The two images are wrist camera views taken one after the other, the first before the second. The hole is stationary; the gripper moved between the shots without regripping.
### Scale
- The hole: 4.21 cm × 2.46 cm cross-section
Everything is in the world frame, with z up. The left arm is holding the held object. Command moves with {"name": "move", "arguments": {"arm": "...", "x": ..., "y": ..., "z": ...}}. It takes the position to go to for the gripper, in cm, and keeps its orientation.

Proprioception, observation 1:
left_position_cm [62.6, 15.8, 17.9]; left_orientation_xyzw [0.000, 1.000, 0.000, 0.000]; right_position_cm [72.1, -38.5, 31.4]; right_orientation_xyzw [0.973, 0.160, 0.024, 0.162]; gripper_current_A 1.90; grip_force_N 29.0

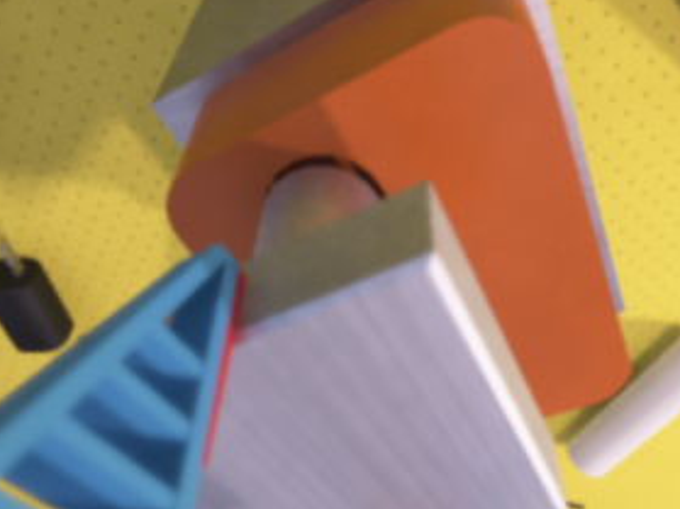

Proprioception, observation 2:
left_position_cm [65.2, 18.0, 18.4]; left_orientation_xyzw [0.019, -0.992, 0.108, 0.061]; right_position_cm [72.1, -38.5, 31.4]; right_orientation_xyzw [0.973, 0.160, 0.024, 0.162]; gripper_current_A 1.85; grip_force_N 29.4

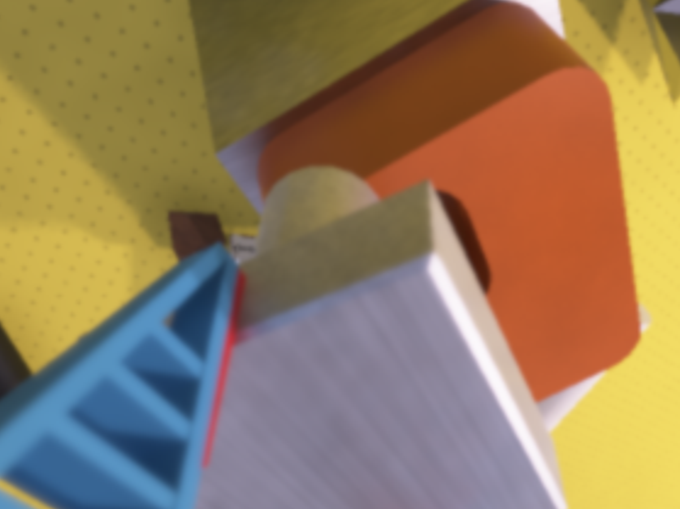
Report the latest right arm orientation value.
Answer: [0.973, 0.160, 0.024, 0.162]

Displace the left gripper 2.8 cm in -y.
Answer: {"name": "move", "arguments": {"arm": "left", "x": 65.2, "y": 15.2, "z": 18.4}}
